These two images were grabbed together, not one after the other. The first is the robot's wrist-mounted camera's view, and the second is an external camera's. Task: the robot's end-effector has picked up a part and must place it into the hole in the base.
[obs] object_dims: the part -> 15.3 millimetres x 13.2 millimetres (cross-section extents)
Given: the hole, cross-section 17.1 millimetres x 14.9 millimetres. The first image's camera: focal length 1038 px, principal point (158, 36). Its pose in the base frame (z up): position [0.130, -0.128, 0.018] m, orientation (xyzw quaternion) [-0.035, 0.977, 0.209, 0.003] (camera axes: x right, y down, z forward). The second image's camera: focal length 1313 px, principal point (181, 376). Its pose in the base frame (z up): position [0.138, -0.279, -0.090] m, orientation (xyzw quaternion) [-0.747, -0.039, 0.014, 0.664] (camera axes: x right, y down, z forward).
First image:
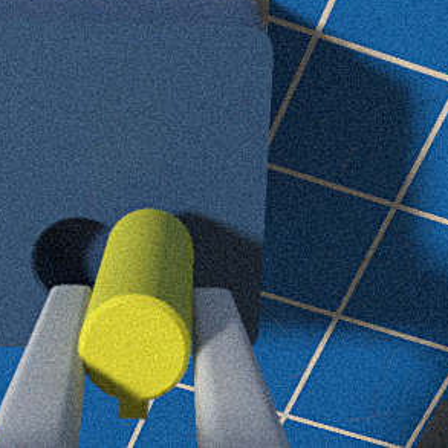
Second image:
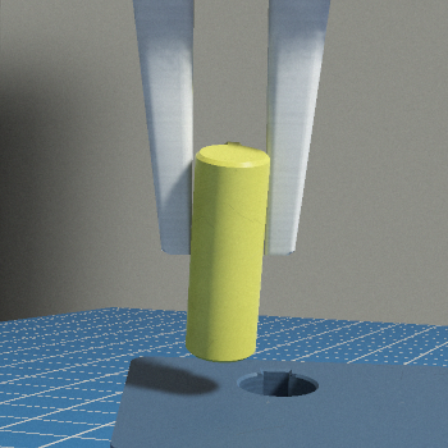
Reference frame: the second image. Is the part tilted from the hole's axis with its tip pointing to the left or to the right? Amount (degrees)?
left, 2°

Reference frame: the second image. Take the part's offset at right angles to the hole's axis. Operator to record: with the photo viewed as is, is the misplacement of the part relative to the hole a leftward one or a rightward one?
Leftward

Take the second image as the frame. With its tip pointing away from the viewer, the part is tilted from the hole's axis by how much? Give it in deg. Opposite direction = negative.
7

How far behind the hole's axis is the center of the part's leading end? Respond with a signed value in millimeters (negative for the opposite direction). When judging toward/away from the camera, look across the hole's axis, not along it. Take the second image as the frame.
-6.8

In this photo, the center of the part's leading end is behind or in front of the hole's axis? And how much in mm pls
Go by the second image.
in front, 6.8 mm

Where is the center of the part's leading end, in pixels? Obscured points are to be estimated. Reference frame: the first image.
(150, 249)

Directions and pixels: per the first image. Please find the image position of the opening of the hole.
(80, 262)

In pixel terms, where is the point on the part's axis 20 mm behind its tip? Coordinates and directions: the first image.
(142, 296)

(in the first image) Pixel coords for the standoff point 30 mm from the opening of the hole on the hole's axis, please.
(60, 360)

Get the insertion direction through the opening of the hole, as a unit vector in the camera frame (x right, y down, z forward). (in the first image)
[0.02, -0.23, 0.97]

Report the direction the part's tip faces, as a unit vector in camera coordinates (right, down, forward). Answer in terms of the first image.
[0.04, -0.11, 0.99]

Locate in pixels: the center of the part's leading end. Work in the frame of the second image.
(220, 350)

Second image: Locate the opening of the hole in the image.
(277, 383)

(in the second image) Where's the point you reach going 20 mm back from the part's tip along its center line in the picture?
(226, 249)

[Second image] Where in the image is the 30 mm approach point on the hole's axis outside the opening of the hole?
(285, 231)

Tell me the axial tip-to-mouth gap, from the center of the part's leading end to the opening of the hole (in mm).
8.3 mm

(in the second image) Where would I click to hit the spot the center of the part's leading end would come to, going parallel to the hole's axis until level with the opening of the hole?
(218, 392)

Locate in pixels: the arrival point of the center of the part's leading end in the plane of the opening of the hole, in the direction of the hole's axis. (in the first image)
(151, 227)

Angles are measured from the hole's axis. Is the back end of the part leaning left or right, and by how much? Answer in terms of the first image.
Left, 2°

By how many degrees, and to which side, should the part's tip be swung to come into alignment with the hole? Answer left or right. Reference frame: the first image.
2 degrees, left
